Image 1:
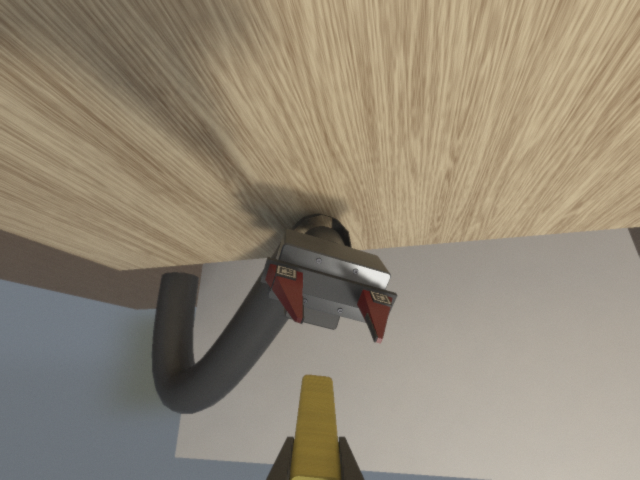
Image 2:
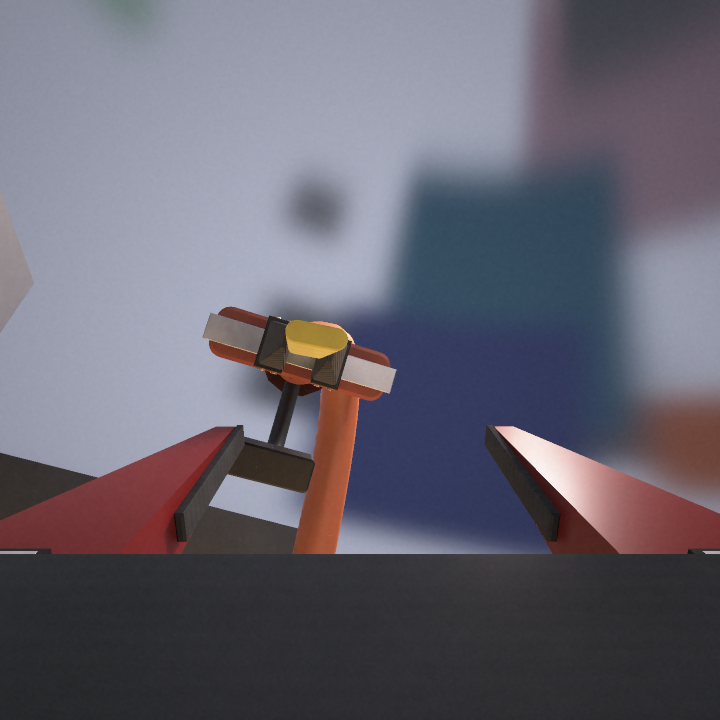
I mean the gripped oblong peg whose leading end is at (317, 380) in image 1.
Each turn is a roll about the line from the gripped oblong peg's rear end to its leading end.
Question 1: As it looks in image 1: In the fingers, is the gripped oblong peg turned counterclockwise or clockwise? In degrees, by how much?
Clockwise, 6 deg
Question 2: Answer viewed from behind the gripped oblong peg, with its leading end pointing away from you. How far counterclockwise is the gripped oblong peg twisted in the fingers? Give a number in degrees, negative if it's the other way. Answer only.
-6
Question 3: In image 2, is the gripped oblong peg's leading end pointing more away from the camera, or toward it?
Toward
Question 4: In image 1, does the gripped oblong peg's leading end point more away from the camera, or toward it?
Away
